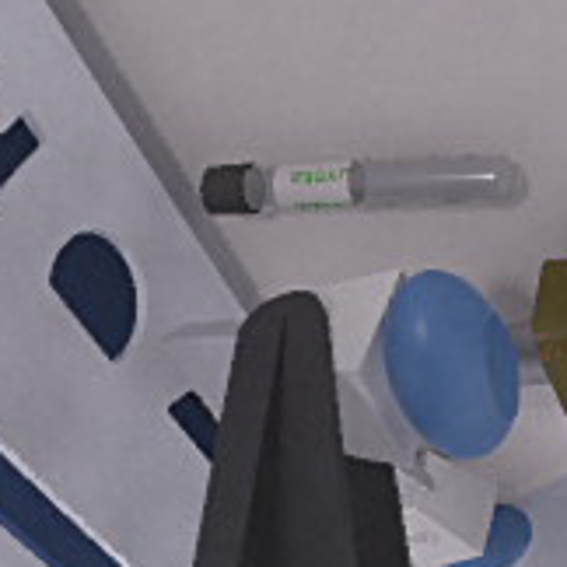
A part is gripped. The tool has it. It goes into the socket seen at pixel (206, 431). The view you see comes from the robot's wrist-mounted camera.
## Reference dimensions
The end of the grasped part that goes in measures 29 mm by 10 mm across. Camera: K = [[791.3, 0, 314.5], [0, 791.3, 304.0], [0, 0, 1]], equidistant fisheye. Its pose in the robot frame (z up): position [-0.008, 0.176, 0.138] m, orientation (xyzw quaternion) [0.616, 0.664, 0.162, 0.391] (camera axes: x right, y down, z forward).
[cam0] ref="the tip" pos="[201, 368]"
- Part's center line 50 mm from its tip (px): [403, 369]
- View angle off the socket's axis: 50°
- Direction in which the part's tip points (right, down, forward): [-0.84, 0.04, 0.54]
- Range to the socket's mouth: 19.5 cm
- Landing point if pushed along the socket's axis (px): [167, 370]

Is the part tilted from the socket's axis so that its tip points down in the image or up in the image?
Up

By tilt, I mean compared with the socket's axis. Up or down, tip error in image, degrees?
Up 3°

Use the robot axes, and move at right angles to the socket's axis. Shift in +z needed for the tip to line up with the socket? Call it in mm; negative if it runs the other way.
+2.3

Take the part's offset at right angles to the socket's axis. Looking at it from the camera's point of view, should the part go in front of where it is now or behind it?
behind

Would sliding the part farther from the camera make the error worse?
No

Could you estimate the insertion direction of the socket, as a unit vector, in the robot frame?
[0.38, -0.93, 0.00]

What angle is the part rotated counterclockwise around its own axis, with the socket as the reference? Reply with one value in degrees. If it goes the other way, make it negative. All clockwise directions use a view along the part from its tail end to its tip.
0

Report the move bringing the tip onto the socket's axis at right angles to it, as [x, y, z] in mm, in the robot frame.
[18.5, 7.6, 2.3]

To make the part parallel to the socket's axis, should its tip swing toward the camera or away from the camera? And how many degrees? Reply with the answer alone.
Toward, 1°

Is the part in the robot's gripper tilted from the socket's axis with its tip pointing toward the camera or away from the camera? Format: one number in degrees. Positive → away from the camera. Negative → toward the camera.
+1

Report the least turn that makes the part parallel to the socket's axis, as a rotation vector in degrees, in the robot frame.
[-3, -1, 1]
